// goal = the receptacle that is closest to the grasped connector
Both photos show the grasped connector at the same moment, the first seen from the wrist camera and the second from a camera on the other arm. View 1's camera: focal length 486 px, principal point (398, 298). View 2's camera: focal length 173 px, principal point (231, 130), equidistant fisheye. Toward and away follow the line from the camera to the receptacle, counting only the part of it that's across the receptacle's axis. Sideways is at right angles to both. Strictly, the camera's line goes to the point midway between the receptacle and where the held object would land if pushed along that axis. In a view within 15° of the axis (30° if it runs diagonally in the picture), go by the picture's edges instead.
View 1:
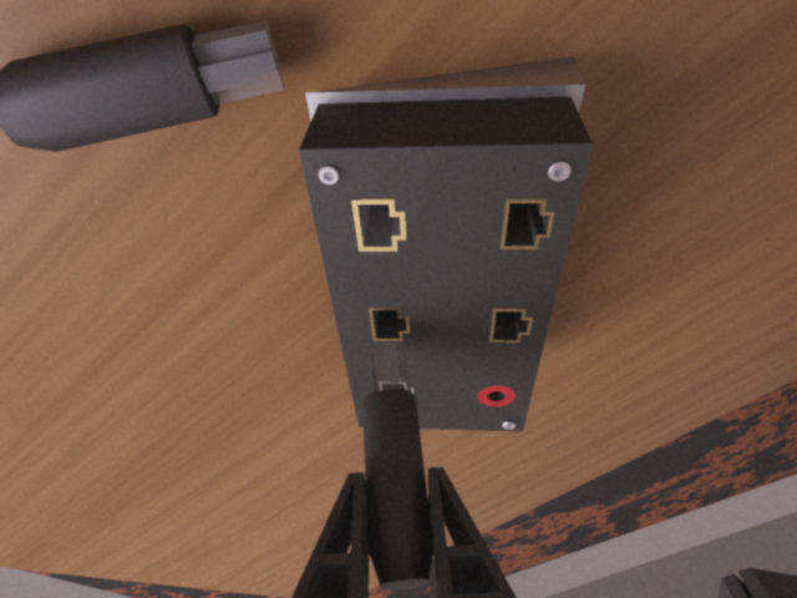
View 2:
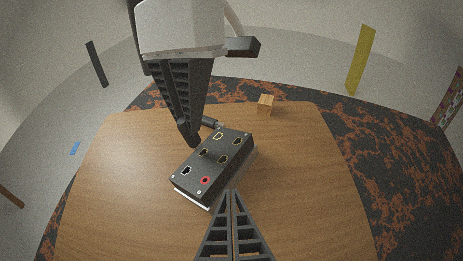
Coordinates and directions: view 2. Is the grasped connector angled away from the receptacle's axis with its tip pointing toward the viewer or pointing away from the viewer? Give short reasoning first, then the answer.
If it were straight, the grasped connector would be seen about 52° from end-on
It's seen about 41° from end-on
Its tail end leans 52 - 41 = 11° toward the viewer, so its tip points away from the viewer
Answer: away
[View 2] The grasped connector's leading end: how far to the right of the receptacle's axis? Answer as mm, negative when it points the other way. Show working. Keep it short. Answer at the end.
Tip at (199, 149), receptacle at (202, 152)
Gap along the axis ≈ 7.5 mm
Pushed straight in, it lands at (201, 153)
Its miss has a component of 2.1 px to the left
Scale that way ≈ 0.76 px/mm
Offset = 2.1 / 0.76 = 2.8 mm
Answer: -2.8
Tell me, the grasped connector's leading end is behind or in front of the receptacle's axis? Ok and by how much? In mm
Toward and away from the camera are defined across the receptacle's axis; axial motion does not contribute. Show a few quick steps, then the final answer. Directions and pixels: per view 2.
View 2: tip at (199, 149), receptacle at (202, 152)
View 1: tip at (385, 353), receptacle at (386, 325)
Let g be the gap along the axis, d the offset away from view 2's camera, and s the offset to the right in view 2
s ≈ -2.8 mm
In view 2 it looks 4.8 mm out along the axis: 0.78 g + 0.63 d = 4.8
In view 1 it looks 0.5 mm across the axis (right is positive): -0.93 d + 0.37 s = 0.5
Solving: g = 7.5 mm, d = -1.7 mm
Answer: in front, 1.7 mm
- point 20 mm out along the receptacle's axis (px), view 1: (379, 384)
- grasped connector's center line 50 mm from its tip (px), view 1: (402, 556)
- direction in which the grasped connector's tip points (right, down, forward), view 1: [-0.09, -0.79, 0.61]
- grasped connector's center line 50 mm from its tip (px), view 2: (183, 123)
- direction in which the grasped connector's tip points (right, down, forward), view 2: [0.20, 0.65, 0.74]
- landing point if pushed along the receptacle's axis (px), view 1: (387, 332)
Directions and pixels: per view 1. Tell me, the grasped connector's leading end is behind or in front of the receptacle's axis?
behind
